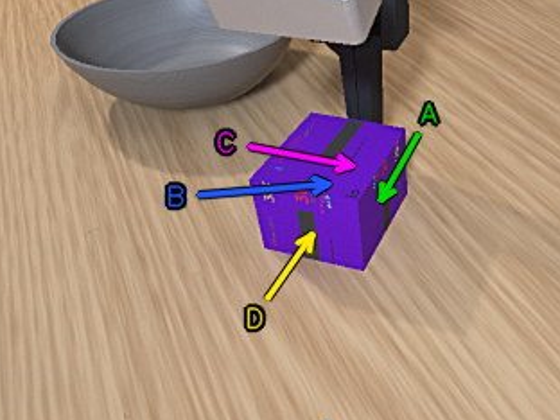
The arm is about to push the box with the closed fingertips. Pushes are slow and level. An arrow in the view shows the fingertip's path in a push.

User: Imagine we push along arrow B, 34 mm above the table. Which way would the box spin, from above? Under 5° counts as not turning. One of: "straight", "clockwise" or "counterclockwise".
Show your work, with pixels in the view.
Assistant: The push goes from (199, 195) to (328, 184).
In the view, it goes mostly right.
The center of mass is at (336, 187). Projected to the push's height, it's at (333, 169).
The push's line passes below the center of mass.
Pushing right, below the center of mass, turns it counterclockwise.
Answer: counterclockwise
